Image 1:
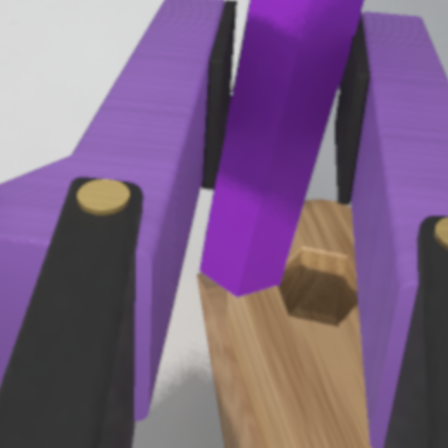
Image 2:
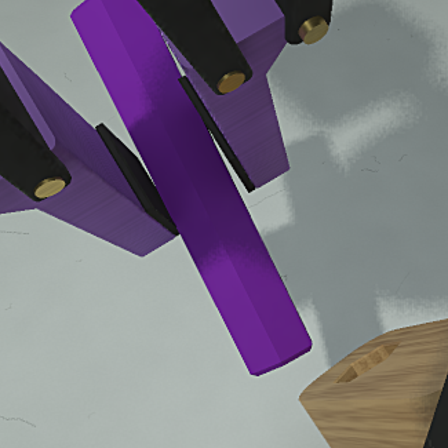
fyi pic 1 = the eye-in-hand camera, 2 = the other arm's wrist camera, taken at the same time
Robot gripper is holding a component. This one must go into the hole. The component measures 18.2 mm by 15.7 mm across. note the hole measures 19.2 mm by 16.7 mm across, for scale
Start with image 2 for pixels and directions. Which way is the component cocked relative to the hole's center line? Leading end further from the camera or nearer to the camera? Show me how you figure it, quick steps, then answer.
If it were straight, the component would be seen about 82° from end-on
It's seen about 84° from end-on
Its rear end leans 84 - 82 = 2° further from the camera, so its leading end points nearer to the camera
Answer: nearer
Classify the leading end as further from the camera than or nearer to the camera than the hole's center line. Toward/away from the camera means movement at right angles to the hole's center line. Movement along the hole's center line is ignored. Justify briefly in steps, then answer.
Image 2: leading end at (284, 361), hole at (367, 362)
Image 1: leading end at (240, 262), hole at (319, 284)
Let g be the gap along the axis, d the offset away from image 2's camera, and s the offset to the right in image 2
s ≈ -16.6 mm
In image 2 it looks 10.7 mm out along the axis: 0.98 g + 0.2 d + 0.01 s = 10.7
In image 1 it looks 1.2 mm out along the axis: 0.56 g + 0.82 d + 0.13 s = 1.2
Solving: g = 11.9 mm, d = -4.0 mm
Answer: nearer
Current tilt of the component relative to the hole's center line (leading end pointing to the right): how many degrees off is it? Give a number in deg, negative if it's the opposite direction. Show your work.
Leading end at (284, 361)
50 mm back along its center line: (187, 167)
If it were straight, that would be at (162, 178)
The difference has a component of 26.4 px to the right
At about 4.45 px/mm, that's 26.4 / 4.45 = 5.9 mm
Its rear end leans asin(5.9 / 50) = 7° that way, so its leading end points to the left
Answer: -7
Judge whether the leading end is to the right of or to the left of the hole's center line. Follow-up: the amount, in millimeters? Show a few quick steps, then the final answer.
Leading end at (284, 361), hole at (367, 362)
Gap along the axis ≈ 11.9 mm
Pushed straight in, it lands at (311, 402)
Its miss has a component of 68.5 px to the left
Scale that way ≈ 4.13 px/mm
Offset = 68.5 / 4.13 = 16.6 mm
Answer: left, 16.6 mm
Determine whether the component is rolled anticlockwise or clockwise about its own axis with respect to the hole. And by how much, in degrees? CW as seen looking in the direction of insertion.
clockwise, 23 degrees
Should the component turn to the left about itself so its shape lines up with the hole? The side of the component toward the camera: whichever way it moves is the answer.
no
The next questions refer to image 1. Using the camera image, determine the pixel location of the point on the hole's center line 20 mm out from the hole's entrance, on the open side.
(328, 225)
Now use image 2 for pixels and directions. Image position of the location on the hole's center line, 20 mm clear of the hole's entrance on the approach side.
(323, 294)
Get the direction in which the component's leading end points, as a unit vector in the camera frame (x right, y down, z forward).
[0.43, 0.90, 0.11]
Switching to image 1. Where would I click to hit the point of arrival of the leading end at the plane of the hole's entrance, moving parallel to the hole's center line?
(239, 296)
